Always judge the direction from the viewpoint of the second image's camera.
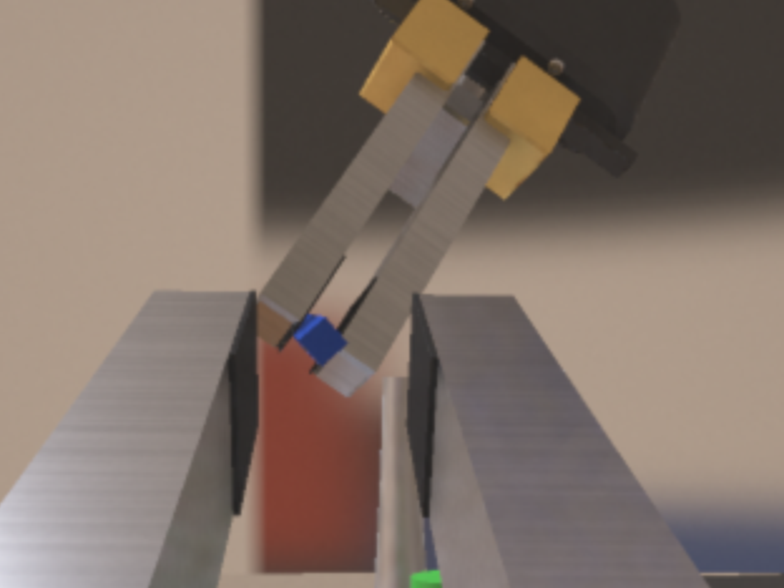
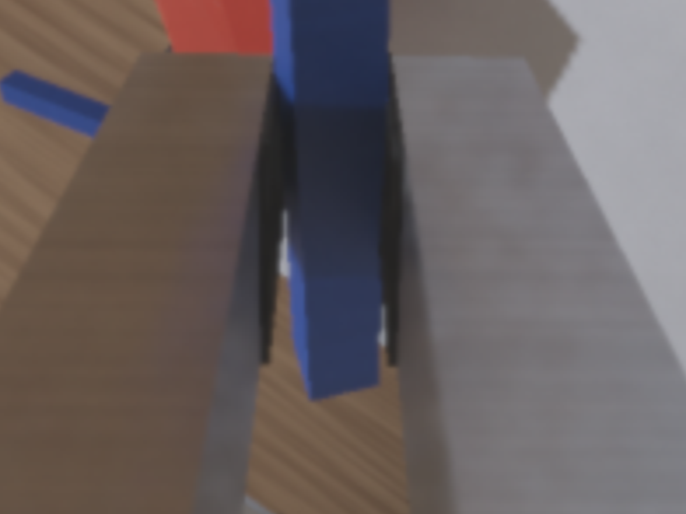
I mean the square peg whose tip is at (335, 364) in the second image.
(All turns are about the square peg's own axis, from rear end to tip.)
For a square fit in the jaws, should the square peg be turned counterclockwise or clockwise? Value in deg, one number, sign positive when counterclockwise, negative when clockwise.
-15
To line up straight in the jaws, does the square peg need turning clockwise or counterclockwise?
Clockwise
